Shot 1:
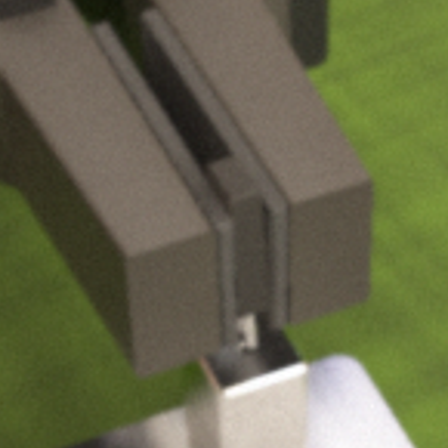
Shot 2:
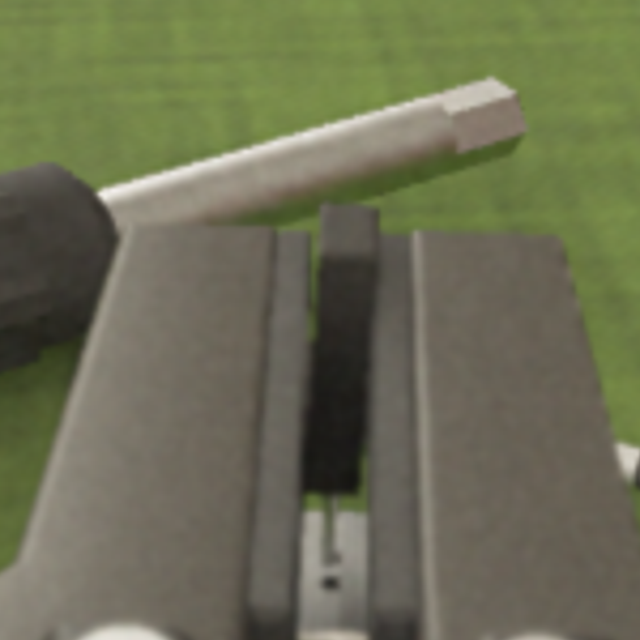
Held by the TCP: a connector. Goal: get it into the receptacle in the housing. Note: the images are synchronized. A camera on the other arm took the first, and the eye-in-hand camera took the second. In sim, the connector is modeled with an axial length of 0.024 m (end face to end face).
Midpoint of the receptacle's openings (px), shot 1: (241, 340)
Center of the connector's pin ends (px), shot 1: (246, 337)
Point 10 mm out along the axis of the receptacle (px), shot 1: (239, 277)
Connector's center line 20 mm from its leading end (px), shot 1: (235, 206)
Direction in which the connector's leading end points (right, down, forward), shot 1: [0.02, 0.68, 0.74]
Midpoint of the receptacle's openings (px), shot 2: (331, 570)
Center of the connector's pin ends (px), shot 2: (327, 550)
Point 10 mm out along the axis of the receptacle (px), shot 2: (335, 444)
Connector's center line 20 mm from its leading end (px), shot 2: (345, 287)
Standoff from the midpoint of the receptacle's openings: 1.1 mm
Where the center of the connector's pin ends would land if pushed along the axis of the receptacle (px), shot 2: (327, 564)
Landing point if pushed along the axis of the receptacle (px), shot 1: (246, 343)
